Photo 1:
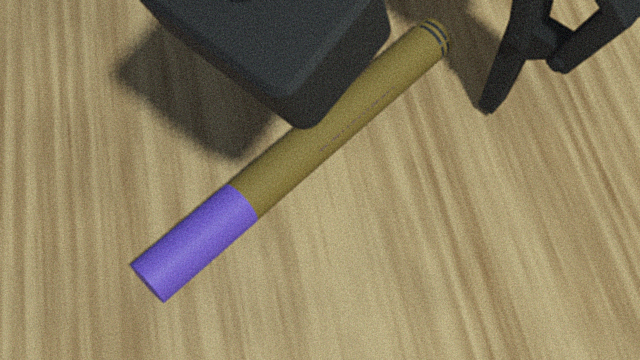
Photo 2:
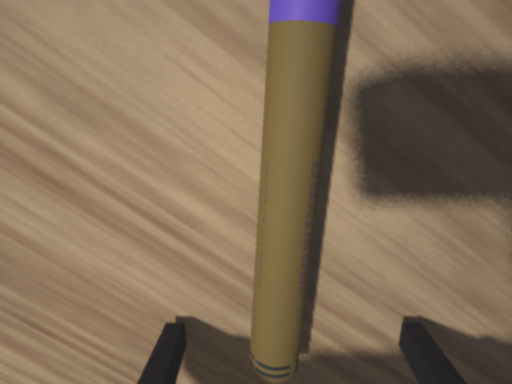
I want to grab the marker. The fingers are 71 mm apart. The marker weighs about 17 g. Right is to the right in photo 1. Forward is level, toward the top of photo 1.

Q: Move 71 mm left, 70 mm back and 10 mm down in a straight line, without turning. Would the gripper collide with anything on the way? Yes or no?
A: Yes
